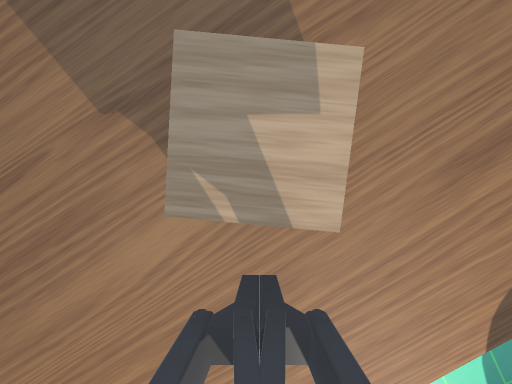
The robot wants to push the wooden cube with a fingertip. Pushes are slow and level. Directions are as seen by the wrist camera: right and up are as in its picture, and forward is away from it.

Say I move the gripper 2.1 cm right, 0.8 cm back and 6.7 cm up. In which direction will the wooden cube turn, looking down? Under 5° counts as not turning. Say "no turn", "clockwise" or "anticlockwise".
anticlockwise

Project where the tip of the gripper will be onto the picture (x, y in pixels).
(306, 145)

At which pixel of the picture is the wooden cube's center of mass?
(259, 140)

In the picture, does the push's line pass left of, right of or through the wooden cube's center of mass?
Right of it

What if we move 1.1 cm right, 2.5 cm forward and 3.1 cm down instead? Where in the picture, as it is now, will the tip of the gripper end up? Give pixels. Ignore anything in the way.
(279, 330)

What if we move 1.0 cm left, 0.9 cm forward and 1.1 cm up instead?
(239, 262)
